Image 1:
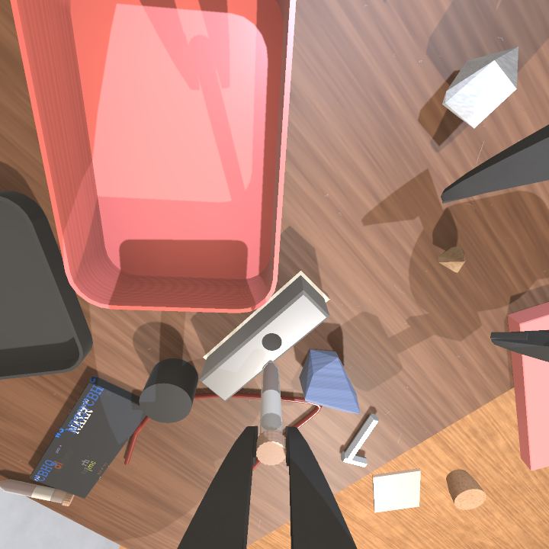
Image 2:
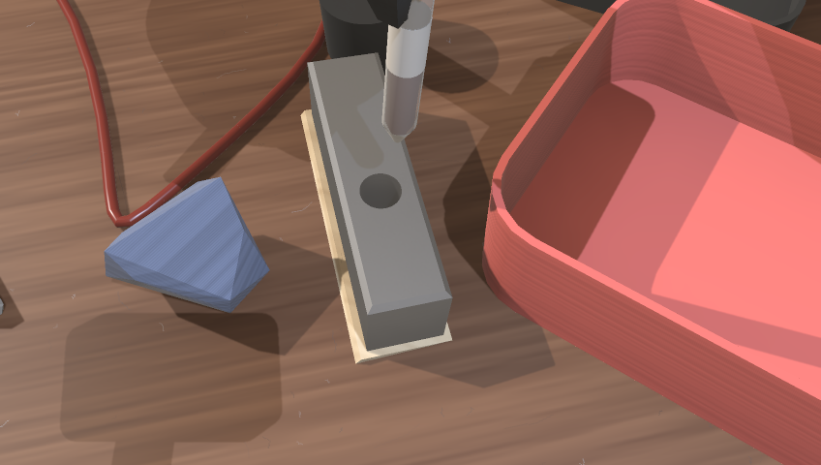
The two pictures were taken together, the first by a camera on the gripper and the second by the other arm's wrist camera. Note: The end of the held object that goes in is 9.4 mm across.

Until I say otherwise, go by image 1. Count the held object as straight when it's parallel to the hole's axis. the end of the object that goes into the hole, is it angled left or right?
left
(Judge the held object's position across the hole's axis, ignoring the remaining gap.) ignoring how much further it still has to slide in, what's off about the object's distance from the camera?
it's too close
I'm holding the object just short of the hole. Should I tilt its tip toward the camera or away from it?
Toward the camera.
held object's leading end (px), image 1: (270, 361)
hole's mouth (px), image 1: (271, 342)
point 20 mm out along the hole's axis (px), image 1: (271, 359)
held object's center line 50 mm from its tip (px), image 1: (271, 426)
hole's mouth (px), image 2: (380, 190)
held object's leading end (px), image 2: (397, 139)
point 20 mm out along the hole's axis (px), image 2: (382, 152)
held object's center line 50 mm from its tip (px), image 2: (411, 5)
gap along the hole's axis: 29 mm
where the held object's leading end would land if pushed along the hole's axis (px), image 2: (393, 197)
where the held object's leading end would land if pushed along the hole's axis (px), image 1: (271, 335)
